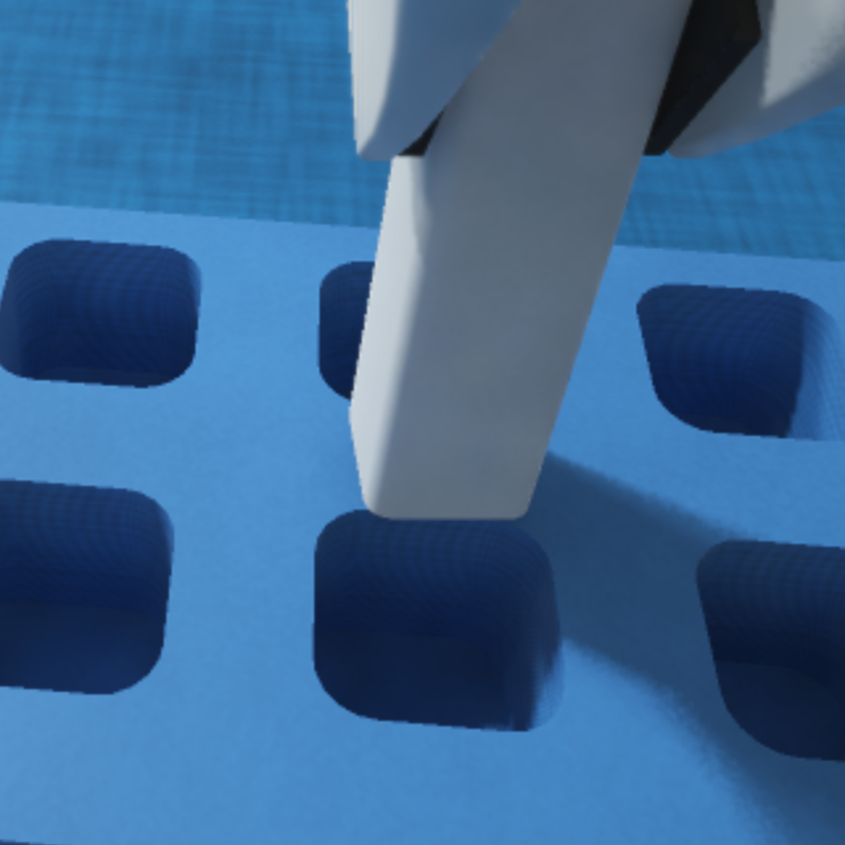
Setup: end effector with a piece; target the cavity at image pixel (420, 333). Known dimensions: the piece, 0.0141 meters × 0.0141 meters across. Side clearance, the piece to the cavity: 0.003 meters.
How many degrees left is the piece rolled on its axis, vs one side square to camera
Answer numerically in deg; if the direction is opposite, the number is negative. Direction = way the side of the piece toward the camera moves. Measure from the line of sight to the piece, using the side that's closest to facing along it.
-19.3

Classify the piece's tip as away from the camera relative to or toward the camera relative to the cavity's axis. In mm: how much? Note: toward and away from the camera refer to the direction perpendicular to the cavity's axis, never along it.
18 mm toward

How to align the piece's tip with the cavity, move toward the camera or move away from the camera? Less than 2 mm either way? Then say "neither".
away

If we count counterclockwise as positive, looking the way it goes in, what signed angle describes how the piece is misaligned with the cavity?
6.1°

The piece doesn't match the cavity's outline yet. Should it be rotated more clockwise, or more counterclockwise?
It should be rotated more clockwise.

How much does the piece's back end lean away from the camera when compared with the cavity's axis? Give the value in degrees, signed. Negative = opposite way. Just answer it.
5.3

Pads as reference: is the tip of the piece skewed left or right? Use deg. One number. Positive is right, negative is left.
-1.8

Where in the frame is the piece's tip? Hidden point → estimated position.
(434, 462)

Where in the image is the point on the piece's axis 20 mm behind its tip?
(478, 284)

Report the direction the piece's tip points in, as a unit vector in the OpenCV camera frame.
[-0.03, 0.74, 0.67]

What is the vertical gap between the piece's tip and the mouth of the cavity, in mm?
3

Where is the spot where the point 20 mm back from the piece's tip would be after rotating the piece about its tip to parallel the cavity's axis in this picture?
(478, 300)

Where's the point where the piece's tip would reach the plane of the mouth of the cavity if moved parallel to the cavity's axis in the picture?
(430, 479)
